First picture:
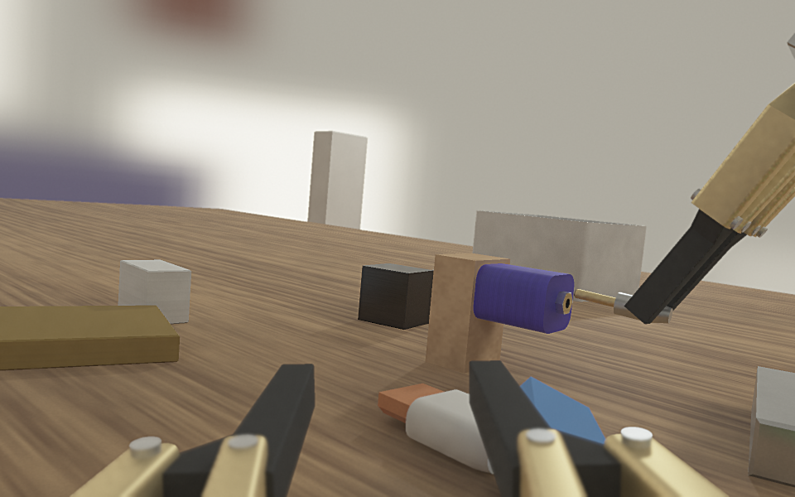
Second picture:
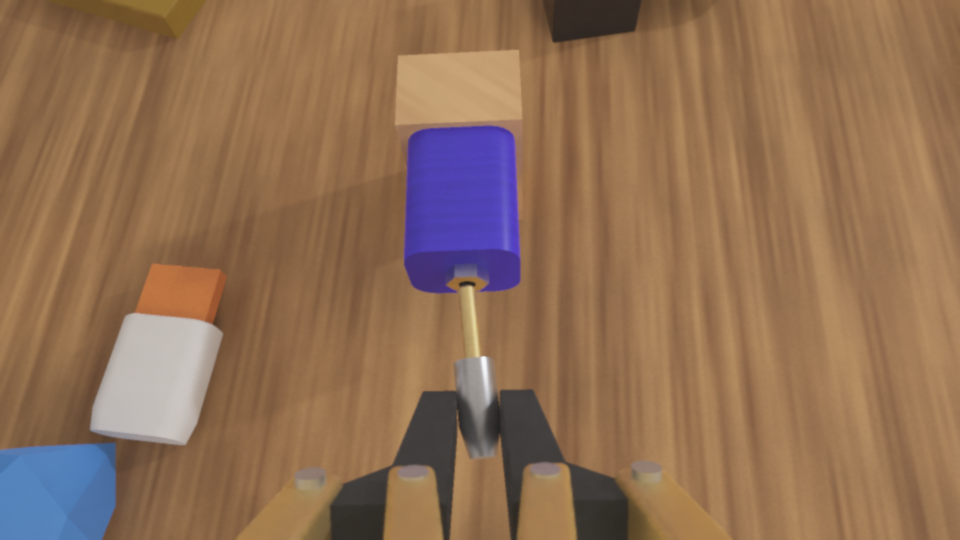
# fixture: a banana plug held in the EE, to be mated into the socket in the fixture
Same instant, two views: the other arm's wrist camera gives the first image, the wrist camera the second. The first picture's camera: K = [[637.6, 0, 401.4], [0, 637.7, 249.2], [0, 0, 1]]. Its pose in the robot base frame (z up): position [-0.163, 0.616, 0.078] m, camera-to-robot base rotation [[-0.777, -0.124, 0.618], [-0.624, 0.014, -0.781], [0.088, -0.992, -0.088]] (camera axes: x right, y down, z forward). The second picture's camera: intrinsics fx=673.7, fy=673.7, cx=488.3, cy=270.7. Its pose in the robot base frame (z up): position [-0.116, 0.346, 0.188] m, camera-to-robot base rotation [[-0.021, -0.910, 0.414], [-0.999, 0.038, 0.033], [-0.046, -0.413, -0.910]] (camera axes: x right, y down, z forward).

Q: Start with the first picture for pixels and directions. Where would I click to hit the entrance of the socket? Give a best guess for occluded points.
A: [567, 303]

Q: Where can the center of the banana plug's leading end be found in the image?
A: [575, 293]

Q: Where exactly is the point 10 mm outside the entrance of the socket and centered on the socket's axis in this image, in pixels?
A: [589, 307]

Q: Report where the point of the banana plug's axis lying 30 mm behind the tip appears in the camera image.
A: [647, 310]

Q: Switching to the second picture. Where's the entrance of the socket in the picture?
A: [467, 284]

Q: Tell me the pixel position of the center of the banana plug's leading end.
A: [466, 287]

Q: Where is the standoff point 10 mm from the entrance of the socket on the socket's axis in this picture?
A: [467, 323]

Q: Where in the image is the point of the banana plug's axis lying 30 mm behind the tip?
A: [479, 415]

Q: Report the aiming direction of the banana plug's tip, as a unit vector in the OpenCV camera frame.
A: [-0.11, -0.93, 0.35]

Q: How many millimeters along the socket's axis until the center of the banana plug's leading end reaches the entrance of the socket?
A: 2.8 mm

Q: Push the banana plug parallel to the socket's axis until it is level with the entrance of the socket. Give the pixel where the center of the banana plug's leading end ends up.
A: [466, 276]

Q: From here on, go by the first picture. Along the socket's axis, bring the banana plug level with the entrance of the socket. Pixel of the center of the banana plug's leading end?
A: [569, 292]

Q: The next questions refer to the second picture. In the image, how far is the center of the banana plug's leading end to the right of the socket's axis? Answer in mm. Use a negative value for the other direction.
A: -0.2

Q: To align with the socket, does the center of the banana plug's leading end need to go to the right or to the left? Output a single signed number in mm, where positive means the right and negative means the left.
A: 0.2

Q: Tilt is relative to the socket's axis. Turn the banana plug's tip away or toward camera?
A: away

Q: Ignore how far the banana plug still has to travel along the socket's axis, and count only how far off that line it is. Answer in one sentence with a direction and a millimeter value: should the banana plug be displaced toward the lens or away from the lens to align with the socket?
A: It should be displaced 5.0 mm away from the lens.

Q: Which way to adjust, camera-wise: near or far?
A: Far.

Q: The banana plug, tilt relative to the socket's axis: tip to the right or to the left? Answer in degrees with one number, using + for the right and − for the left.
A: -4.9

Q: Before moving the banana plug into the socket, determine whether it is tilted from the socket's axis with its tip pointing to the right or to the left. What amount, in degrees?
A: Left, 4.9 degrees
